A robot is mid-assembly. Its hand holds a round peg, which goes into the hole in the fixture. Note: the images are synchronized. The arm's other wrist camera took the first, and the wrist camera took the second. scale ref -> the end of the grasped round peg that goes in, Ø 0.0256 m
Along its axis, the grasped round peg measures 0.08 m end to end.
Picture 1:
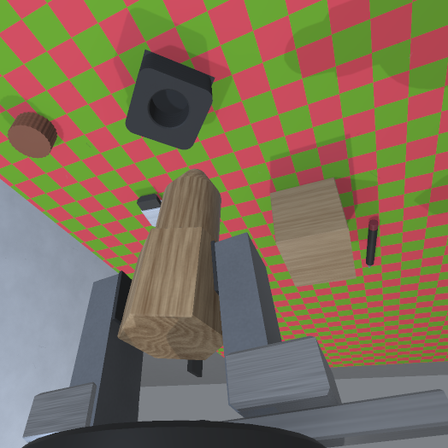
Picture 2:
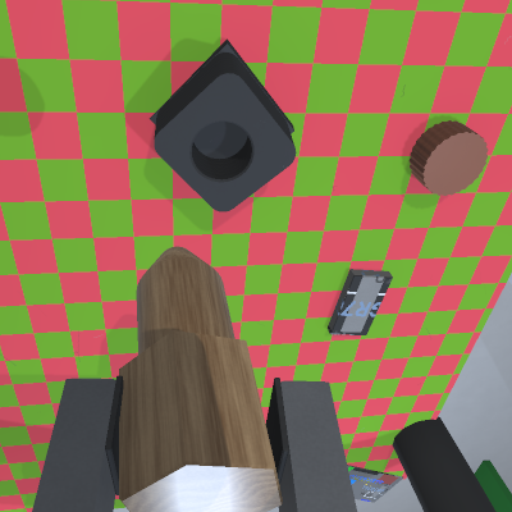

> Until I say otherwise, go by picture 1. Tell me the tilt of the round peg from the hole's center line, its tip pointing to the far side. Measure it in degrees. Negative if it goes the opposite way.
-1.7
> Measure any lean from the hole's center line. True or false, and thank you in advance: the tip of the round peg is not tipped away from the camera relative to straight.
True
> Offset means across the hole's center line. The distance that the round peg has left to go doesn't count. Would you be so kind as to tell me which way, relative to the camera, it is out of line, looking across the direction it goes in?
Toward the camera
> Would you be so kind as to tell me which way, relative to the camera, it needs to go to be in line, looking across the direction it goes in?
Away from the camera
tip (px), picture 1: (195, 177)
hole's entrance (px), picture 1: (168, 109)
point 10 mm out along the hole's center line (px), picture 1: (167, 117)
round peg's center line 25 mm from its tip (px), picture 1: (189, 215)
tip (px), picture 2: (176, 259)
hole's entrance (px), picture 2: (221, 152)
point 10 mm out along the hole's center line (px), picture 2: (223, 164)
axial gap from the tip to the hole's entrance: 78 mm
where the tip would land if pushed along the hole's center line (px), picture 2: (179, 146)
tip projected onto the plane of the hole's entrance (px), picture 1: (195, 101)
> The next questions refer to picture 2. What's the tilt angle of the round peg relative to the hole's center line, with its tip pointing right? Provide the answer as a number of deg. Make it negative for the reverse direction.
-5.2
